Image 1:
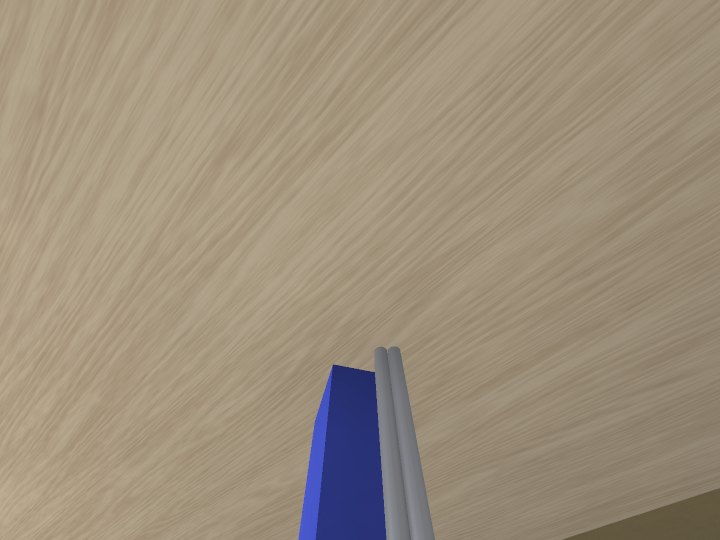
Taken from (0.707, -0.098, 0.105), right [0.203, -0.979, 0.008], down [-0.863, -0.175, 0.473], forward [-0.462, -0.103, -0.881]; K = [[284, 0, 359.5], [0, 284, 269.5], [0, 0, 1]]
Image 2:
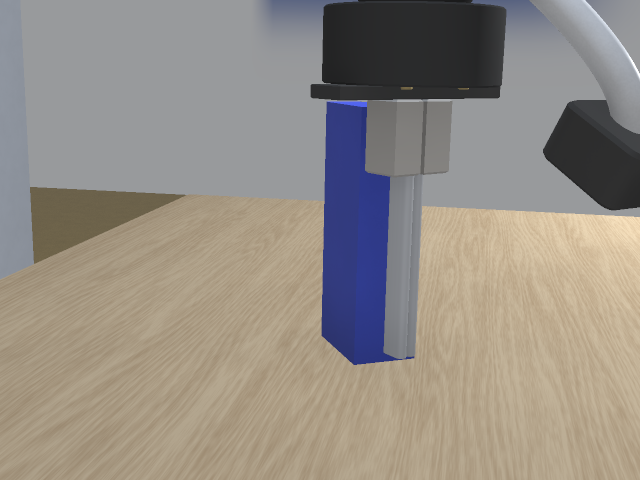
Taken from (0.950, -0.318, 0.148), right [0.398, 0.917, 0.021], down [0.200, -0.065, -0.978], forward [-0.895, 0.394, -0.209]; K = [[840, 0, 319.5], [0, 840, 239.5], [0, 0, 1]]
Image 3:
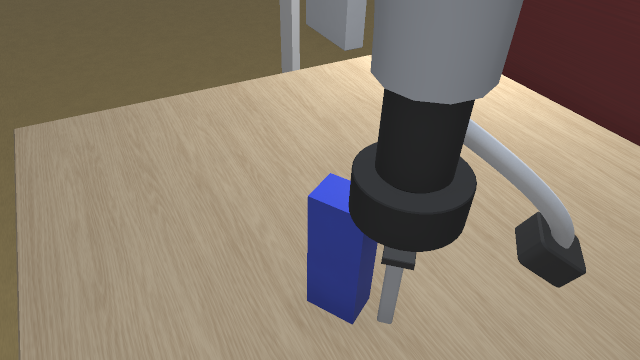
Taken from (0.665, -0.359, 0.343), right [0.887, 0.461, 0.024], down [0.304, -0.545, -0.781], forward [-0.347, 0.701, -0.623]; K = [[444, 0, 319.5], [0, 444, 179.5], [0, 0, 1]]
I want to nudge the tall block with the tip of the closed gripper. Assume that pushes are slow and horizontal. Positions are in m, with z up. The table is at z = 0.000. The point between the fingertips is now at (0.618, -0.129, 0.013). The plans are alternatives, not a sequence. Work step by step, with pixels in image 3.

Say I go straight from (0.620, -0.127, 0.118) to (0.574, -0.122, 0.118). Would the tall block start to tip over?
Center of mass: (342, 252)
Path: (405, 230) to (349, 205)
The push is 0.118 m up, and the edge of the base is 0.024 m past the center of mass.
Tipping takes table friction over about 0.2, and most tables have more.
Answer: Yes.

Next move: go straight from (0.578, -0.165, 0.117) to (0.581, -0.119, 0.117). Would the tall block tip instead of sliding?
Center of mass: (342, 252)
Path: (329, 243) to (359, 206)
The push is 0.117 m up, and the edge of the base is 0.018 m past the center of mass.
Tipping takes table friction over about 0.2, and most tables have more.
Answer: Yes
